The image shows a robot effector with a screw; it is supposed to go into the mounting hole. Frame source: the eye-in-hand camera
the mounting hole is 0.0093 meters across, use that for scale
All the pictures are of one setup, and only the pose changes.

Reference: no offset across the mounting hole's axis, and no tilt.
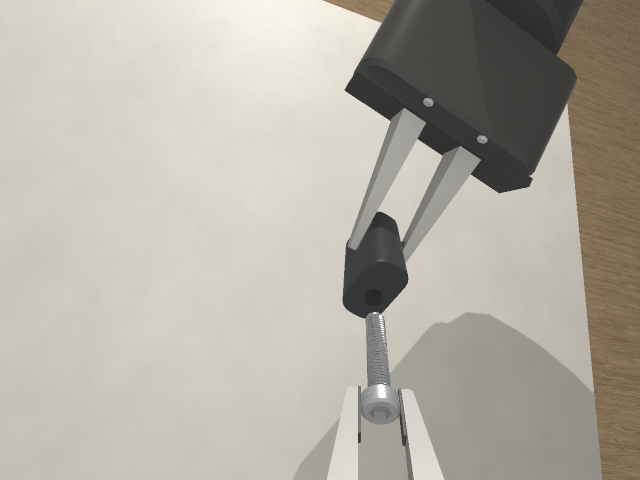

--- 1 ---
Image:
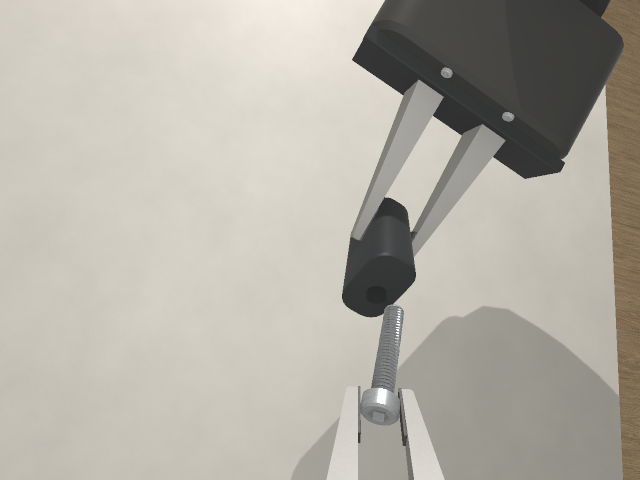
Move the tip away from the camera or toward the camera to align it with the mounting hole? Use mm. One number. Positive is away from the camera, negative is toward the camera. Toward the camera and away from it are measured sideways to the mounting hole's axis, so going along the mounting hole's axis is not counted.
-7
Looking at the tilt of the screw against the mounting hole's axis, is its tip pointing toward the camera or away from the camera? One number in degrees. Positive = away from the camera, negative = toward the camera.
-6.0
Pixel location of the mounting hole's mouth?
(376, 295)
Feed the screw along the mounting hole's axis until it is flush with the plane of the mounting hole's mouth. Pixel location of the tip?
(394, 308)

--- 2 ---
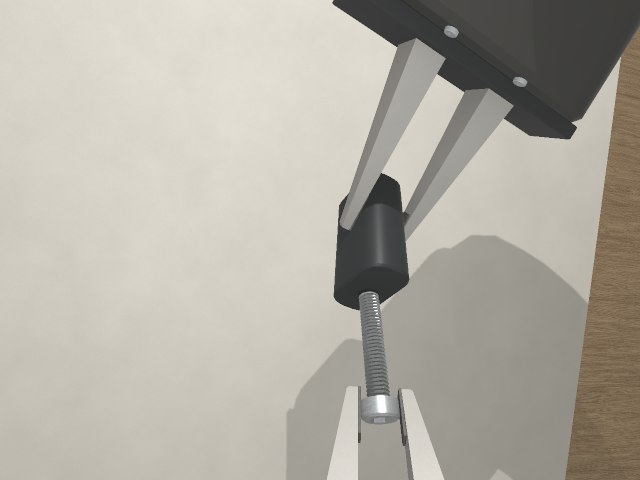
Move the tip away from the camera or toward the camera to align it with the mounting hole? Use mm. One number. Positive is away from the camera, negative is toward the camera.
2
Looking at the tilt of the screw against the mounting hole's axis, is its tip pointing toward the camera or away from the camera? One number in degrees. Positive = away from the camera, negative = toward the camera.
-2.5
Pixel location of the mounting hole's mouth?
(368, 295)
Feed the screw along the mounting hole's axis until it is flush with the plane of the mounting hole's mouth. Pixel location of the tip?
(368, 293)
